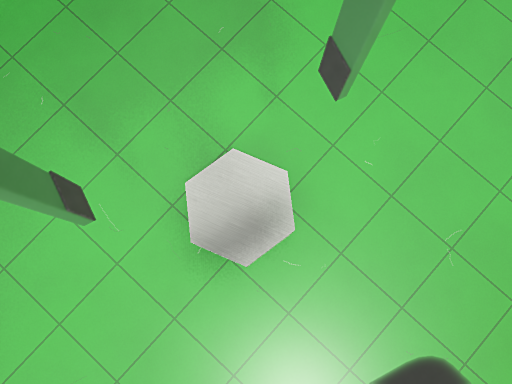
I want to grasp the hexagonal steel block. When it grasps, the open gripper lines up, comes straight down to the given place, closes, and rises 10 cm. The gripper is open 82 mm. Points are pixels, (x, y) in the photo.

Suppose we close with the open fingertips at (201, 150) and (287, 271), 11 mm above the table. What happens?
It's held firmly, and lifts cleanly.
